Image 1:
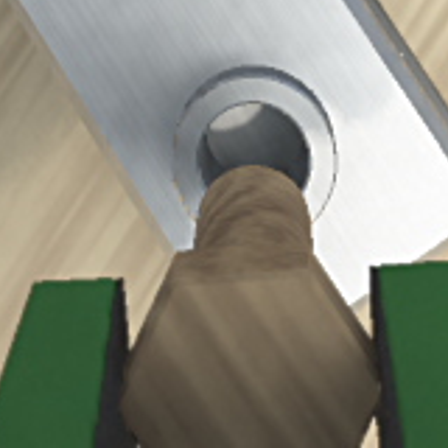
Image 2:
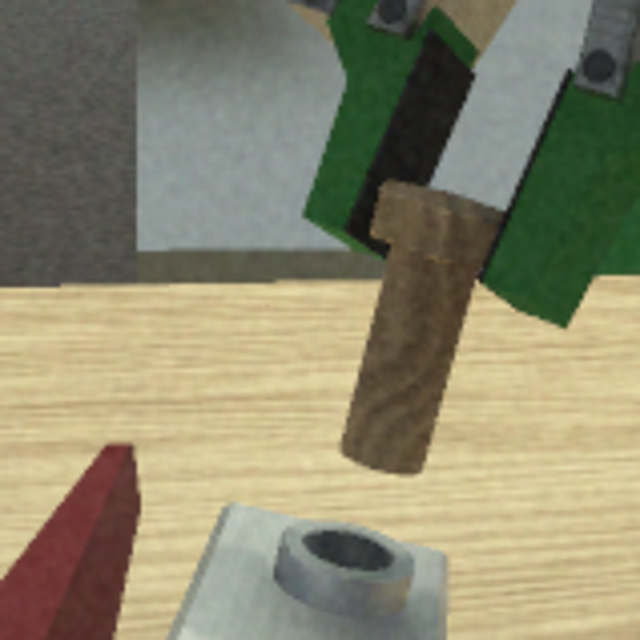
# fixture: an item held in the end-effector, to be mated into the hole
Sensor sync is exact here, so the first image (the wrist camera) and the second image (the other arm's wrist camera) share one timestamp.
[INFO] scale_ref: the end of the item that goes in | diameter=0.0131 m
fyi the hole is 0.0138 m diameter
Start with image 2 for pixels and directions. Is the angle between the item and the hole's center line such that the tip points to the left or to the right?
Left

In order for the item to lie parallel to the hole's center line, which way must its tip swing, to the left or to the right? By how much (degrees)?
Right, 2°

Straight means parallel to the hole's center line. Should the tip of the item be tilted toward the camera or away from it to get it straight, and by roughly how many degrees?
Away from the camera, 3°

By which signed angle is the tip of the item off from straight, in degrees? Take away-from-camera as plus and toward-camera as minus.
-3°

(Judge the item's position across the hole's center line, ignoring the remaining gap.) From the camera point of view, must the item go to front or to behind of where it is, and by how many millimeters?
To front, 3 mm

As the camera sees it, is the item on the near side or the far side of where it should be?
the far side

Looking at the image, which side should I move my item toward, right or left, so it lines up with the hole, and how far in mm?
Left, 2 mm

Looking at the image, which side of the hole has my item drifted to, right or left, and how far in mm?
Right, 2 mm

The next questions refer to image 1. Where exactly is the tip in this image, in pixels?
(253,224)

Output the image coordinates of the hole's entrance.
(253,161)

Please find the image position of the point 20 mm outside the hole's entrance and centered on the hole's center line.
(251,209)

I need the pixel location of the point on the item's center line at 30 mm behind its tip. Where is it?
(250,346)

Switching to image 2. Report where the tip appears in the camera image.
(381,458)

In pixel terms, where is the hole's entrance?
(348,548)

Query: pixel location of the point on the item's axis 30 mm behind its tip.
(433,265)

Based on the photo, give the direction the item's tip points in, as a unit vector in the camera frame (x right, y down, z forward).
[-0.26, 0.92, 0.29]

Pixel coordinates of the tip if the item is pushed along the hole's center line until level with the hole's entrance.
(360,544)

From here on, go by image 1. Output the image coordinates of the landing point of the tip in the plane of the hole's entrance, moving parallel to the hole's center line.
(255,188)

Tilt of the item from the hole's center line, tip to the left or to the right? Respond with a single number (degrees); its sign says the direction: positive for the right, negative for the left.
0

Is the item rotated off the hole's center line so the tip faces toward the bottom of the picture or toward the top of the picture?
Up
